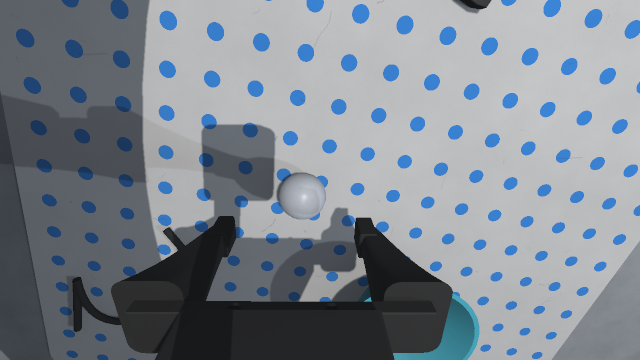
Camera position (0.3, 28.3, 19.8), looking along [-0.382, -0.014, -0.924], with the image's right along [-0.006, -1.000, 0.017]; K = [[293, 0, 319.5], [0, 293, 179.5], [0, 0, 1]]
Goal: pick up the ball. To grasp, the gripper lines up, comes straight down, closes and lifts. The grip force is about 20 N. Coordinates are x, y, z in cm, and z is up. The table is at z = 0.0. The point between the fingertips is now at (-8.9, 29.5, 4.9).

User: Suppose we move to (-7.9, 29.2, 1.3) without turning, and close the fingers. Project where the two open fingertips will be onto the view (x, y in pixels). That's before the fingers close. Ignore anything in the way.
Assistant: (252, 186) and (353, 188)

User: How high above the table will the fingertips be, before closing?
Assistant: 1.3 cm

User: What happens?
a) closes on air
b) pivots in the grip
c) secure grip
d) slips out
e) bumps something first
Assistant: c

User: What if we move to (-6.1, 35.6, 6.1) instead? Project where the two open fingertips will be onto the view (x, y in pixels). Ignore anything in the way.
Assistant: (103, 194) and (241, 196)

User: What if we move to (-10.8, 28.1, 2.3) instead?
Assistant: (268, 231) and (369, 232)

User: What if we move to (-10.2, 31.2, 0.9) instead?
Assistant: (228, 213) and (324, 214)
